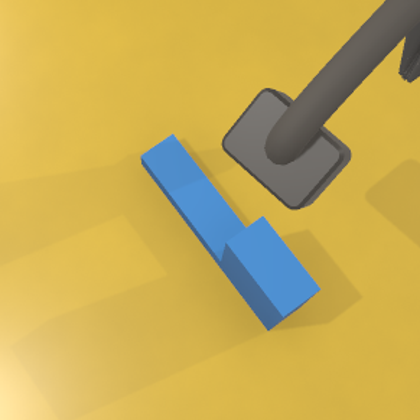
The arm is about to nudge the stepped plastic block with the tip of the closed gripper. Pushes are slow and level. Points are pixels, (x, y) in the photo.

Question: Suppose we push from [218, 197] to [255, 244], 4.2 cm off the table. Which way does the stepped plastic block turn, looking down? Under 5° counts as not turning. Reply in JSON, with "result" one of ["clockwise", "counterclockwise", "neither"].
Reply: {"result": "neither"}
